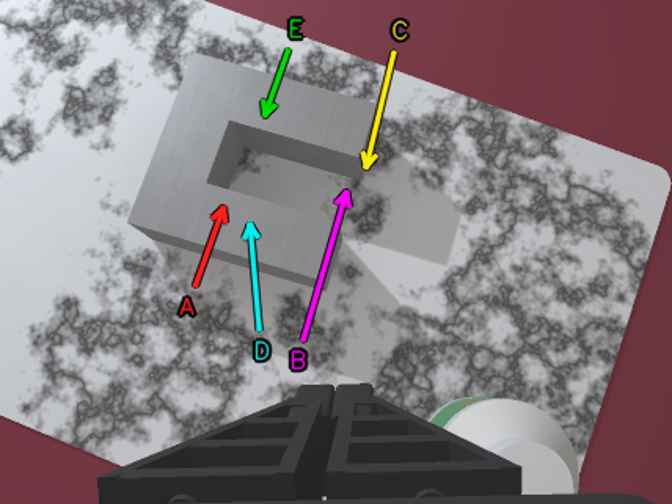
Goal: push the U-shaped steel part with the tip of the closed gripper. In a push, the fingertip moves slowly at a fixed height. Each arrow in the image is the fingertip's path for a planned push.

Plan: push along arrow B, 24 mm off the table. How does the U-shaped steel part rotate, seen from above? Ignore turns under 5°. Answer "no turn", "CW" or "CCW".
CCW
